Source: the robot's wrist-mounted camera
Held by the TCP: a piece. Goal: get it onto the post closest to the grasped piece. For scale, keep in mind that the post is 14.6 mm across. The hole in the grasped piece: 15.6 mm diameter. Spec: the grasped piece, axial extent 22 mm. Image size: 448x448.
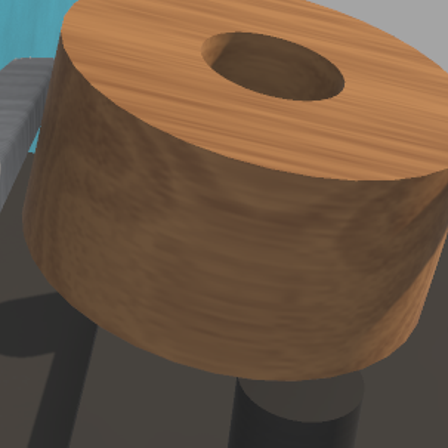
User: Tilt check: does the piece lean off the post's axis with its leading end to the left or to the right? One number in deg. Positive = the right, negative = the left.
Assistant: -7
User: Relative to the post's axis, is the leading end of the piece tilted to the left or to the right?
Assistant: Left
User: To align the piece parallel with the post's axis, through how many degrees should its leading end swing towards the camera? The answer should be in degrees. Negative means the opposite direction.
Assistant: 0
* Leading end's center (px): [225, 241]
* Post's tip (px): [301, 377]
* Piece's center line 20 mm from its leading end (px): [268, 80]
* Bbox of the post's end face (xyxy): [237, 337, 364, 422]
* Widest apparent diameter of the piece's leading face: 409 px
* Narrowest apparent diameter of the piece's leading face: 226 px
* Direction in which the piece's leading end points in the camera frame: [-0.24, 0.93, 0.28]
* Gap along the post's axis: 16.3 mm
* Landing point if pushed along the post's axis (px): [209, 367]
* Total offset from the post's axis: 10.5 mm
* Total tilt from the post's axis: 7°
